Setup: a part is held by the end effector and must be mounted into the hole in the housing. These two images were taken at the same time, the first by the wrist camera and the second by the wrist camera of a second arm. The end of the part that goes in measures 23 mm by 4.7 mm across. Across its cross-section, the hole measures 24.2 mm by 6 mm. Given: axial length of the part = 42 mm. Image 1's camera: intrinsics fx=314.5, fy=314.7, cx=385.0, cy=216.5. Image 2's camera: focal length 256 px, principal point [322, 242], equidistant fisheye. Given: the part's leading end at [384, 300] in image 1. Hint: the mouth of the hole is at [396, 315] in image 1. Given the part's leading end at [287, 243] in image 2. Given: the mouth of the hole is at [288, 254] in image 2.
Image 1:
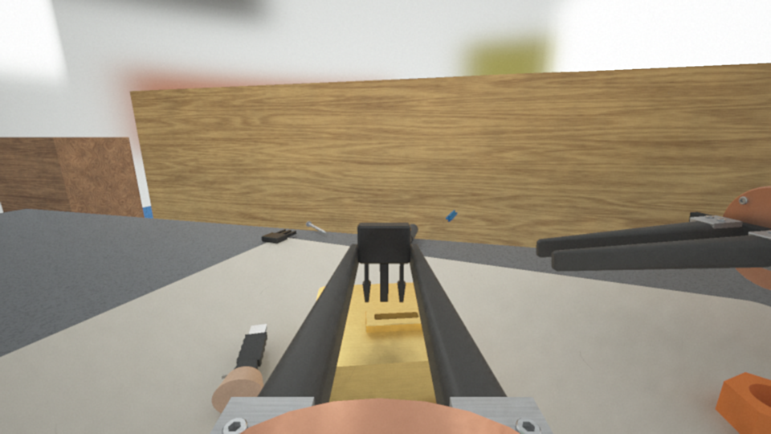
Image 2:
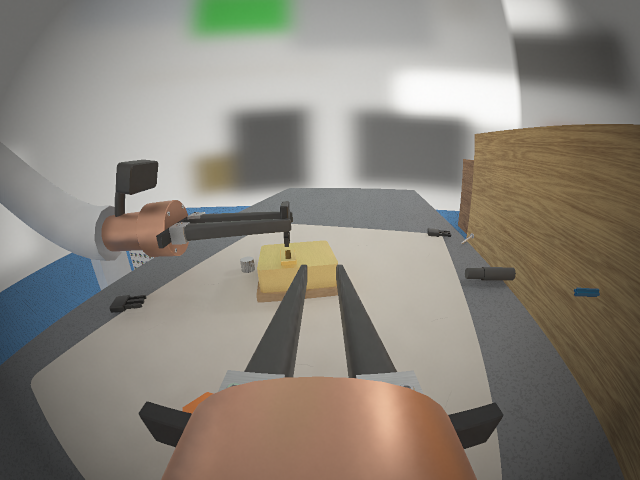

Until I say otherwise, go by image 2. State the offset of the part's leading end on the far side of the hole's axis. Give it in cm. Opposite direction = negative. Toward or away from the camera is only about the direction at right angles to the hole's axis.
0.67
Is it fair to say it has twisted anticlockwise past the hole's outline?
No
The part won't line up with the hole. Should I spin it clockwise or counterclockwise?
Spin it 5° counterclockwise.
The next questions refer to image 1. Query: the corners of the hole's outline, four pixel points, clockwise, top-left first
[373, 313], [417, 311], [419, 317], [374, 320]
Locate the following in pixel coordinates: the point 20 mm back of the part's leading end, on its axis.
[384, 265]
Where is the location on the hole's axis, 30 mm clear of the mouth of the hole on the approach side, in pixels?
[396, 264]
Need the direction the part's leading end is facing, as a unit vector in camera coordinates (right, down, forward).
[0.00, 0.97, 0.24]
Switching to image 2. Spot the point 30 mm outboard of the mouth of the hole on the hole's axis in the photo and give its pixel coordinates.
[285, 226]
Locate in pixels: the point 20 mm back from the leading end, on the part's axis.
[286, 225]
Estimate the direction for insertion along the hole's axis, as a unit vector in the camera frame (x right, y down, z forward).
[0.03, 0.94, 0.34]
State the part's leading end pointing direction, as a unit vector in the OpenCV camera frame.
[0.03, 0.94, 0.34]
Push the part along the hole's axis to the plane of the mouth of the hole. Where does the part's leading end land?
[288, 252]
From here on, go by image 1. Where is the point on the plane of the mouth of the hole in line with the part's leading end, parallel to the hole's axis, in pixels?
[384, 316]
